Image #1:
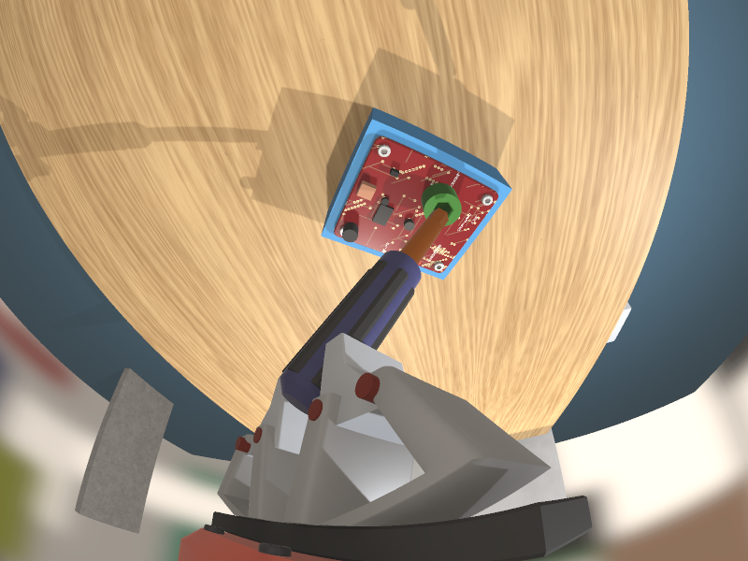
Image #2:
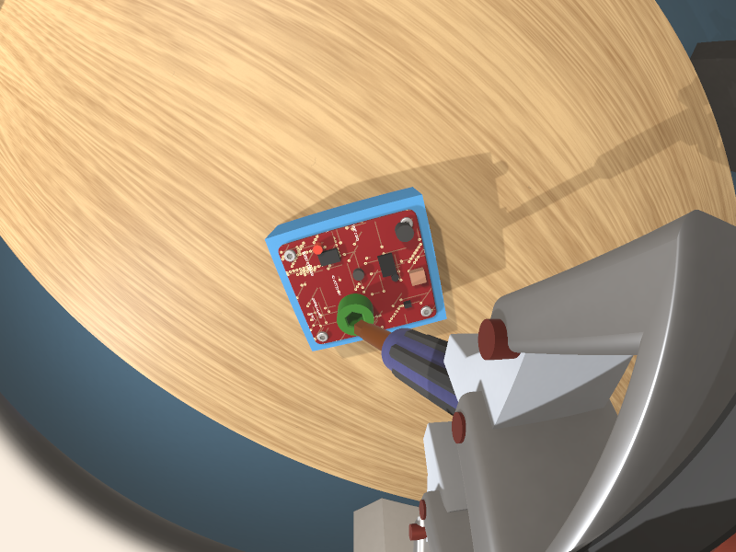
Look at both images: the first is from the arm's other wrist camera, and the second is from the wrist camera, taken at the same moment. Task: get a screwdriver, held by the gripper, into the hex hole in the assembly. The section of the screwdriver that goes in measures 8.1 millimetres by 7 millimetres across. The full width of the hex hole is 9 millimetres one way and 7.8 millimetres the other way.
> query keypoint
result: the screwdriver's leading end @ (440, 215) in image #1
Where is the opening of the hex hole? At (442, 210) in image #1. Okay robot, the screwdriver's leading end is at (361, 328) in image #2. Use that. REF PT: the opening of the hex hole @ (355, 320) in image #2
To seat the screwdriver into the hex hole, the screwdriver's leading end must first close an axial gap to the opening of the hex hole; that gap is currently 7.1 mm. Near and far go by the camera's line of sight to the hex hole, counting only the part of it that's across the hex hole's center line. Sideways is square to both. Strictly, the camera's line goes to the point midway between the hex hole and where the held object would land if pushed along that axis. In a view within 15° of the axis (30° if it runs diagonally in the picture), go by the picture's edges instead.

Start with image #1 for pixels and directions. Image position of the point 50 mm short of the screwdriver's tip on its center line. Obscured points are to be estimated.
(385, 288)
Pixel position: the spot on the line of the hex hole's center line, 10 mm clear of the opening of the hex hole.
(446, 222)
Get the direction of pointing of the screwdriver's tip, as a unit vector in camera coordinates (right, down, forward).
[0.50, -0.62, 0.60]
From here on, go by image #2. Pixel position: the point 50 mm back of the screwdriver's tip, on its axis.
(418, 358)
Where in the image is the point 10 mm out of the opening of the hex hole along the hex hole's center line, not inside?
(355, 332)
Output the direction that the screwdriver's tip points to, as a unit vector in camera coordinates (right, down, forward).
[-0.38, -0.04, 0.93]
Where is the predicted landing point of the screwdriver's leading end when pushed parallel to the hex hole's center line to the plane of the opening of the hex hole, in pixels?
(361, 319)
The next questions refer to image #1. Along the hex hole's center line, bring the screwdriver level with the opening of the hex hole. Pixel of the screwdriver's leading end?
(438, 207)
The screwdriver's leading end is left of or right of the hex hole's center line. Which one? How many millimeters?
left, 1.6 mm
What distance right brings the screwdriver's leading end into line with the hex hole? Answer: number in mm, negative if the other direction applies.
1.6
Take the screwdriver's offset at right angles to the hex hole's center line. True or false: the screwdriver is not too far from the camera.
True
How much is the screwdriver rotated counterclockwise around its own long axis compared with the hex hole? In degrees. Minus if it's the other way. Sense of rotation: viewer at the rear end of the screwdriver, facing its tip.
-18
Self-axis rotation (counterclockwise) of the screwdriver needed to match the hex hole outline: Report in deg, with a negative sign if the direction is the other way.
18
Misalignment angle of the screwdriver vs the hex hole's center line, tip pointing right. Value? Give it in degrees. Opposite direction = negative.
28
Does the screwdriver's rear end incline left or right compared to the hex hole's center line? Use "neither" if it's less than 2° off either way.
left
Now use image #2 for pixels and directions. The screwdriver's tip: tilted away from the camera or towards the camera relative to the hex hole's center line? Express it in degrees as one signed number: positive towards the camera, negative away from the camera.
-22
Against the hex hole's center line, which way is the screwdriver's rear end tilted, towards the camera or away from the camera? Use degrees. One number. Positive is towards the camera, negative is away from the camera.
22
